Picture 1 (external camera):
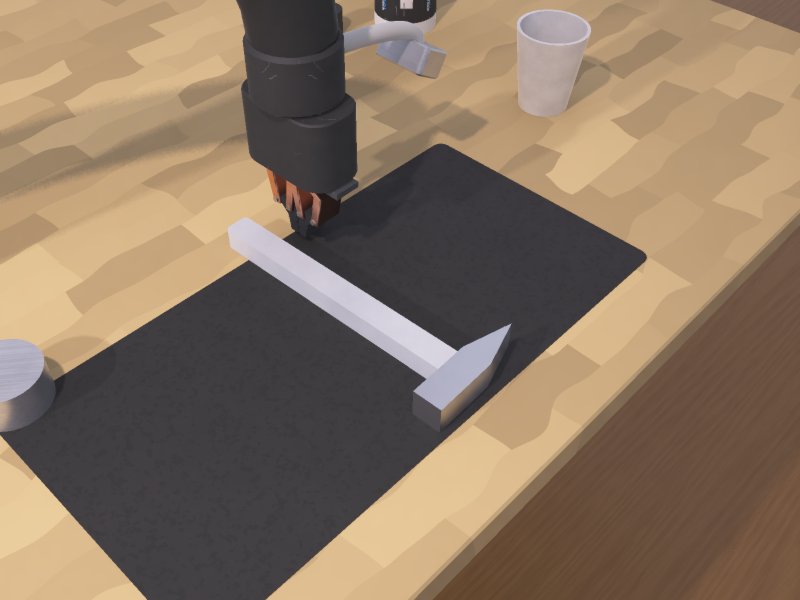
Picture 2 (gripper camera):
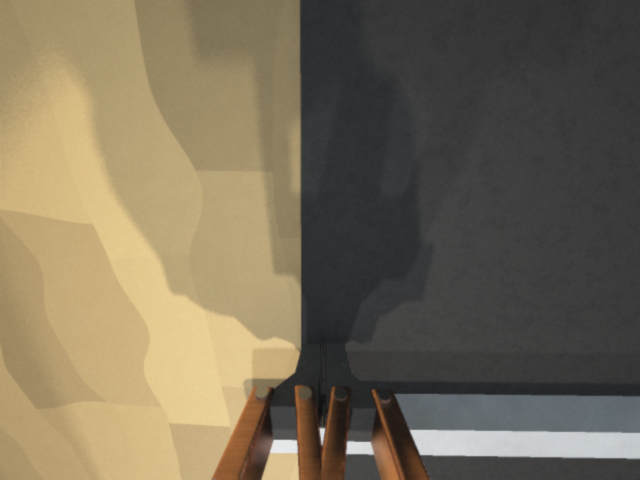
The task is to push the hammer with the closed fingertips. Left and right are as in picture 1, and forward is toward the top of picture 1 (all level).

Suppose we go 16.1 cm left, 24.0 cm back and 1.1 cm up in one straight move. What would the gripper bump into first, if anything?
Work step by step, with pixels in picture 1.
Path of the gripper's tip: (308, 226) to (11, 466)
Height above the table: 0.7 cm to 1.8 cm
After 2.1 cm, a finger hits the hammer at (291, 245).
Answer: The hammer
